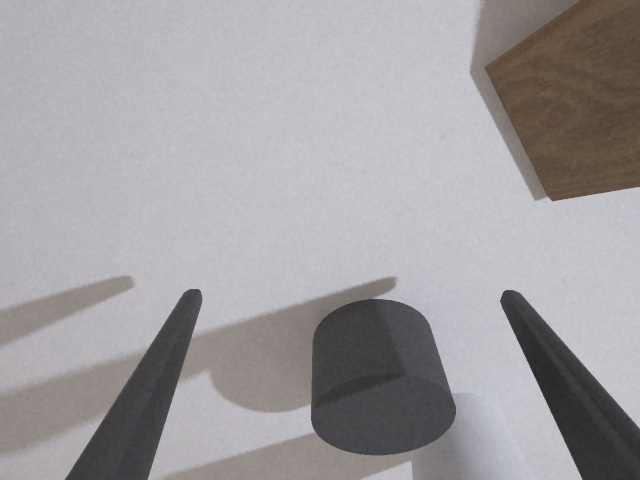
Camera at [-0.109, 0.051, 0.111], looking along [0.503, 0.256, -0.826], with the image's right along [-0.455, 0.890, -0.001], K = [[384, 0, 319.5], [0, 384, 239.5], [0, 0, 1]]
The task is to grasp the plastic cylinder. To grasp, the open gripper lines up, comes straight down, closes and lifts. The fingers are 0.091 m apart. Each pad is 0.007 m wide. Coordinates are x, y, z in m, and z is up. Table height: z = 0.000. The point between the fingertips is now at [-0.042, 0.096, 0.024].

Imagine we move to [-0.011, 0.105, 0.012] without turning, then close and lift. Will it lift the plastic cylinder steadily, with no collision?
No
